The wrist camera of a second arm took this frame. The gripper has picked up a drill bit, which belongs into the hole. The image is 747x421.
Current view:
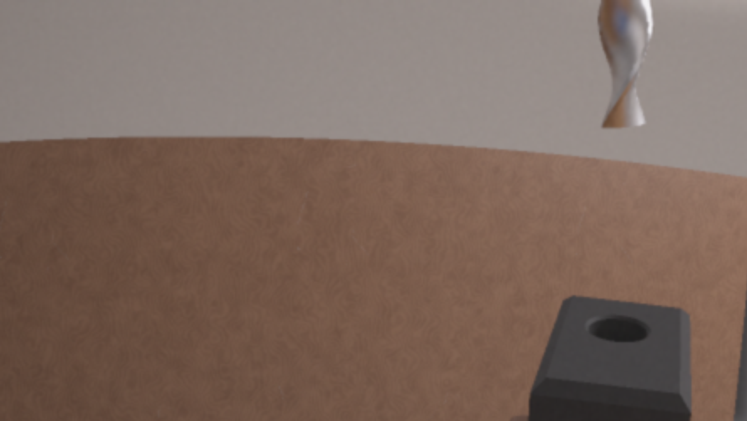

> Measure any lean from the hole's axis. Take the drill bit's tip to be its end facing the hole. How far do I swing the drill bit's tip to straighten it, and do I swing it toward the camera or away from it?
4°, toward the camera

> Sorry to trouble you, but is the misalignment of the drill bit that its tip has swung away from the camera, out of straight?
Yes

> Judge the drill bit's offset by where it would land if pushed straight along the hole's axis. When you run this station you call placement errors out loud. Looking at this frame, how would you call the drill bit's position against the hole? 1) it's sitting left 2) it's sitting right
1

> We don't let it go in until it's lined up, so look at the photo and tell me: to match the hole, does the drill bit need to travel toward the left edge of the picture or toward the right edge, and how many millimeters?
Toward the right edge, 2 mm

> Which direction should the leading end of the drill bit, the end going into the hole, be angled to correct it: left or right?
left

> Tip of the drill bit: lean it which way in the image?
Left
